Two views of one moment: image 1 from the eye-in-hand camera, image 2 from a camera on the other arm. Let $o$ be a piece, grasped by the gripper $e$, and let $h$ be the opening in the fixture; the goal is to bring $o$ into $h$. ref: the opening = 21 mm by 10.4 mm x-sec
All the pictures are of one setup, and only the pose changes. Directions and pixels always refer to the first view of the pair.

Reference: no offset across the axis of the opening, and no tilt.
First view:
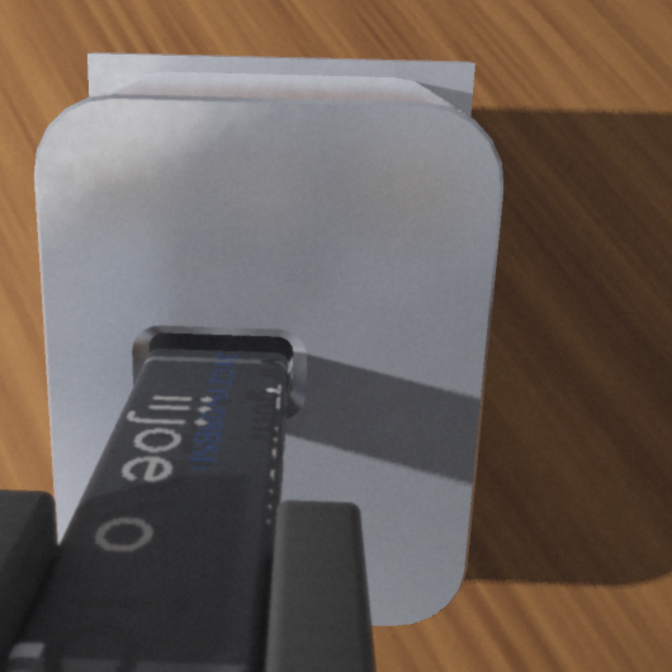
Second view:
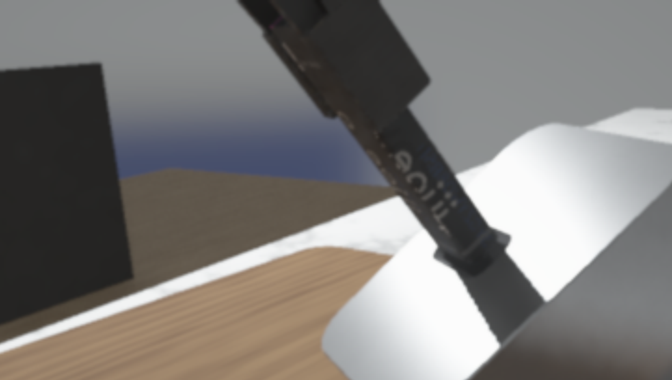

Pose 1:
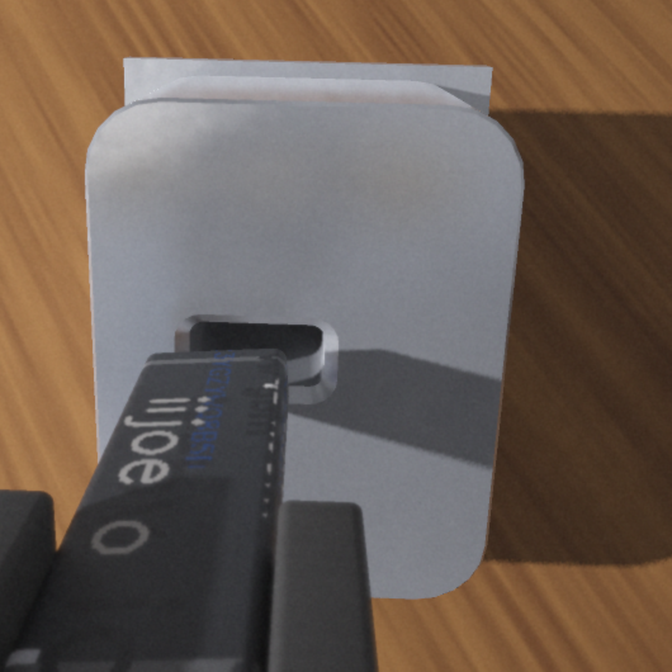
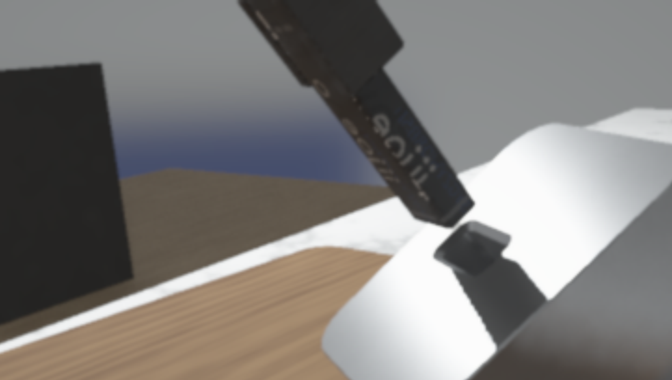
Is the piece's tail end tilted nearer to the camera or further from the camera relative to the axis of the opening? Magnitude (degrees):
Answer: 0 degrees
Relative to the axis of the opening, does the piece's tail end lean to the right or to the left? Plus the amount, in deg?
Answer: 0 degrees
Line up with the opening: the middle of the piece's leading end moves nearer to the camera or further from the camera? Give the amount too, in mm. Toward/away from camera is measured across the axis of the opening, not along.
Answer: 0 mm
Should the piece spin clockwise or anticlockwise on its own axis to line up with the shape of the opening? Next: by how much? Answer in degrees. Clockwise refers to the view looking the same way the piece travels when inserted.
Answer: 4 degrees clockwise
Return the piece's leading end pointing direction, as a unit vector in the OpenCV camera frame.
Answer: [0.03, -0.26, 0.97]

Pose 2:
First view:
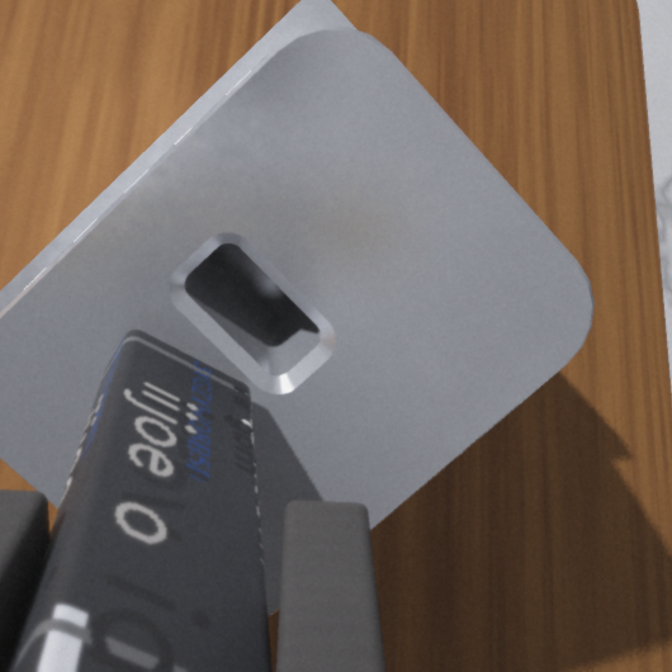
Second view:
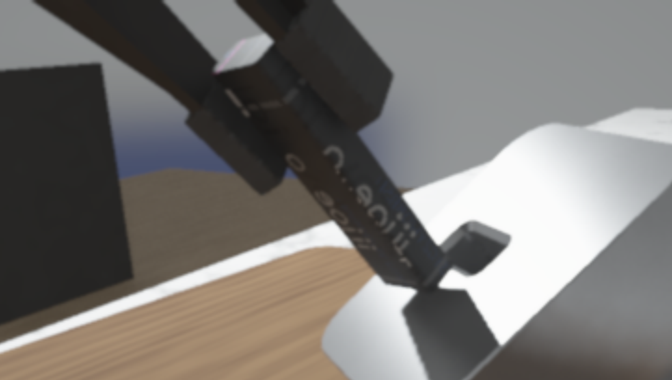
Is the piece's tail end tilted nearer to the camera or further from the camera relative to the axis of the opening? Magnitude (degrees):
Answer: 2 degrees further
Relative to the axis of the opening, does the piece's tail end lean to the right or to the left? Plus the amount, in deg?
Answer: 3 degrees right
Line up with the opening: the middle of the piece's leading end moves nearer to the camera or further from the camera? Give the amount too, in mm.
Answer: 10 mm nearer
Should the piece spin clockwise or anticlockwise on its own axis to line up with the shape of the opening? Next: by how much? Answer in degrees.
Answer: 16 degrees clockwise
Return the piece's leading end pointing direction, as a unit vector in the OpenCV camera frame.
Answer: [-0.08, -0.24, 0.97]

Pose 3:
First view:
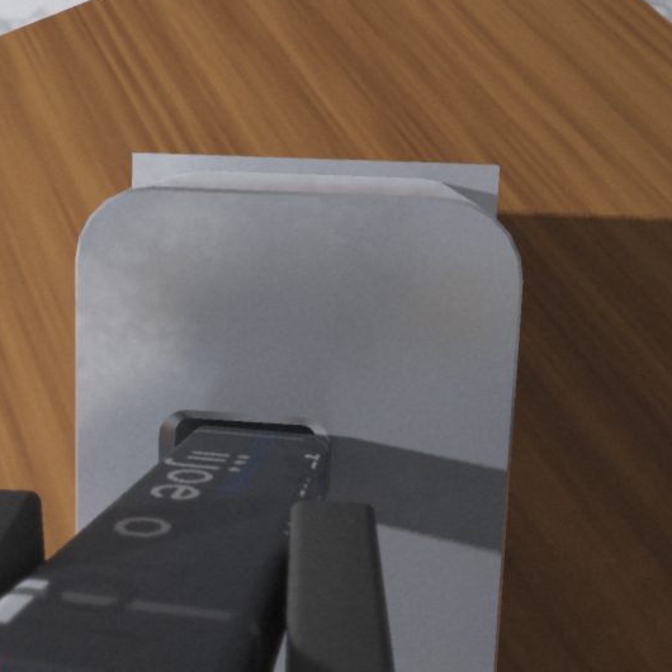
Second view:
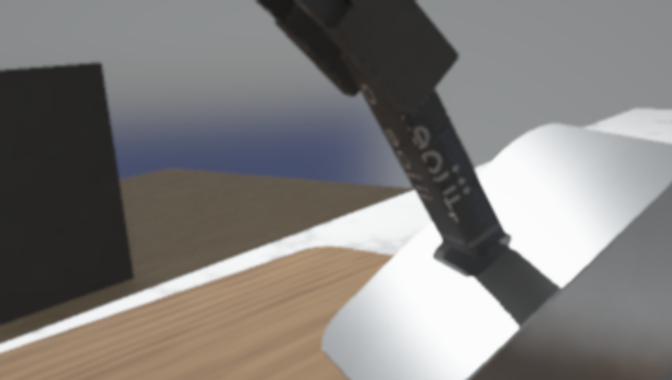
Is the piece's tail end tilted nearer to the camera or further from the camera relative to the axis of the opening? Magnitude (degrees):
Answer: 7 degrees nearer
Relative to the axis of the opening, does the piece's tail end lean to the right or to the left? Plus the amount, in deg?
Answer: 6 degrees left
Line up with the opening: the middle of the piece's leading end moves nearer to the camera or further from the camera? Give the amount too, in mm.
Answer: 2 mm further
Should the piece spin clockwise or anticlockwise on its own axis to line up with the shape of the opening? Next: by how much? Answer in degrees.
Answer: 0 degrees
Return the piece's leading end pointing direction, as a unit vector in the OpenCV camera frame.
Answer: [0.15, 0.04, 0.99]
